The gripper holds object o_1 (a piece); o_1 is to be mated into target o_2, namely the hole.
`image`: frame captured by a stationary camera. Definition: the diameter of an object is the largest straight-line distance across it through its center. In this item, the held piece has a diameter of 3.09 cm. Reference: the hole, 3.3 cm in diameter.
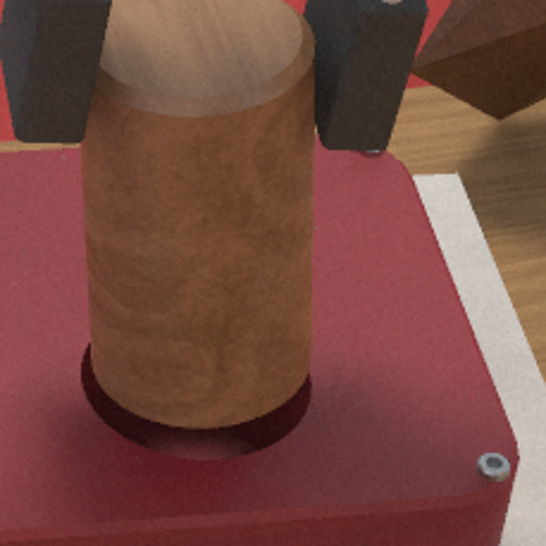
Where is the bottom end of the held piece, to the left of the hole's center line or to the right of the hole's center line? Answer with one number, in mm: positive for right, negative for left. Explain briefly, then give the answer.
Tip at (201, 363), hole at (196, 377)
Gap along the axis ≈ 4.8 mm
Pushed straight in, it lands at (198, 387)
Its miss has a component of 3.4 px right
Scale that way ≈ 7.06 px/mm
Offset = 3.4 / 7.06 = 0.5 mm
Answer: 0.5

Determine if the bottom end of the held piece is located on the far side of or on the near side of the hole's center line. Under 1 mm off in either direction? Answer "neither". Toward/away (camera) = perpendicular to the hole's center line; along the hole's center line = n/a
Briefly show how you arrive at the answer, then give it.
Tip at (201, 363), hole at (196, 377)
Gap along the axis ≈ 4.8 mm
Pushed straight in, it lands at (198, 387)
Its miss has a component of 9.8 px to the near side
Scale that way ≈ 4.82 px/mm
Offset = 9.8 / 4.82 = 2.0 mm
Answer: near side

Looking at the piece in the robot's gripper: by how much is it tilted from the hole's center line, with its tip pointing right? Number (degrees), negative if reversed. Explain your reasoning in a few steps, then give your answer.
Tip at (201, 363)
50 mm back along its center line: (195, 70)
If it were straight, that would be at (236, 80)
The difference has a component of 42.0 px left
At about 7.75 px/mm, that's 42.0 / 7.75 = 5.4 mm
Its rear end leans asin(5.4 / 50) = 6° that way, so its tip points right
Answer: 6
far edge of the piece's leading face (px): (209, 301)
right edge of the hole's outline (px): (311, 392)
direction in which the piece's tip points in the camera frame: [0.05, 0.78, 0.62]
